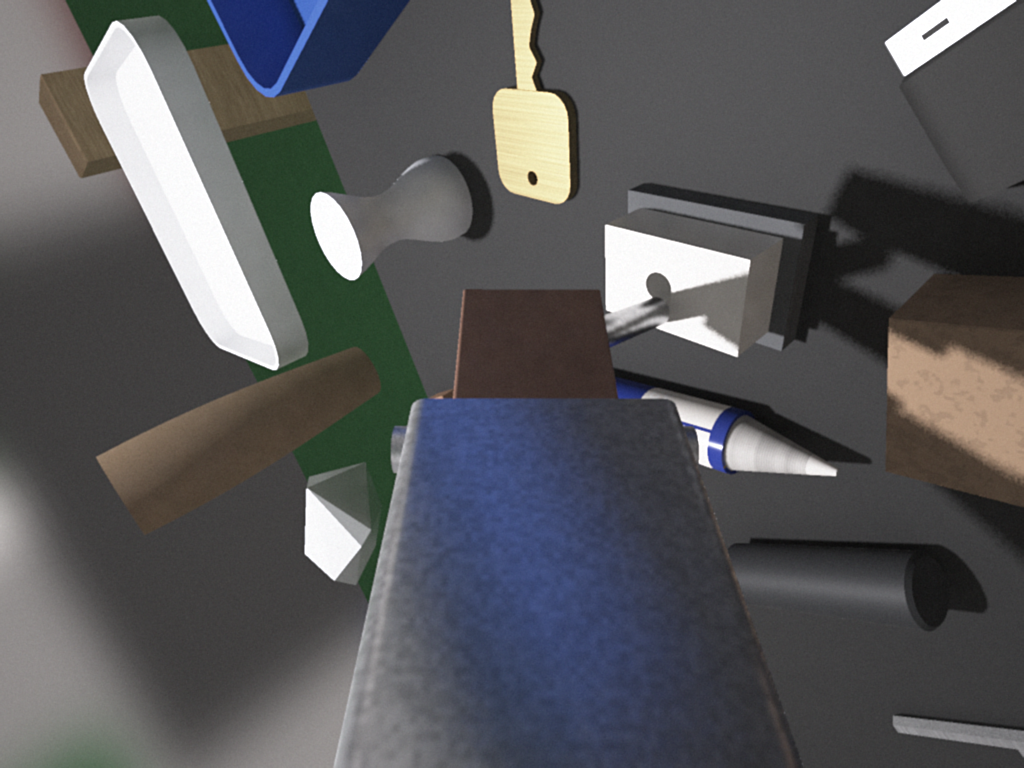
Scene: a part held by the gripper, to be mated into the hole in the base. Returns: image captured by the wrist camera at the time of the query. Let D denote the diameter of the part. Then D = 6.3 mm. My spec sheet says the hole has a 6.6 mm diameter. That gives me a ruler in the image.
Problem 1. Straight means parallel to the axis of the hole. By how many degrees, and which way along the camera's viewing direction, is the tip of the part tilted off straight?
12° away from the camera

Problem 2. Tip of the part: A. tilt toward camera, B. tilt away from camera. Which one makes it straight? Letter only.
A

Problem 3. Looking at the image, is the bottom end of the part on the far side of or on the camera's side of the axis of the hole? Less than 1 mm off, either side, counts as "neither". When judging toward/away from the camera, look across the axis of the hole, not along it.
far side

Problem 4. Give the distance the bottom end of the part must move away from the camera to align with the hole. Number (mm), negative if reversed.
-3

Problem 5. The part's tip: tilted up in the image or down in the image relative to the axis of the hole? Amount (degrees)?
down, 6 deg

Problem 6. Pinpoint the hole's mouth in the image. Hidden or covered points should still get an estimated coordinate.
(658, 286)

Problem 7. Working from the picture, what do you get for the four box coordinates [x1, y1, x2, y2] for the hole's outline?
[645, 272, 671, 301]

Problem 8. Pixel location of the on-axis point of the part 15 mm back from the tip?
(618, 326)

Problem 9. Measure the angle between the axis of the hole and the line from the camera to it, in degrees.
42 deg

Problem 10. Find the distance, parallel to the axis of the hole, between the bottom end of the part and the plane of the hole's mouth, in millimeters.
2 mm

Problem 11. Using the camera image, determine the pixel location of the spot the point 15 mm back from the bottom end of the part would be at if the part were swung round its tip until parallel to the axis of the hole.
(612, 340)

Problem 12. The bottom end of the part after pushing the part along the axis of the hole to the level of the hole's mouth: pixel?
(661, 308)
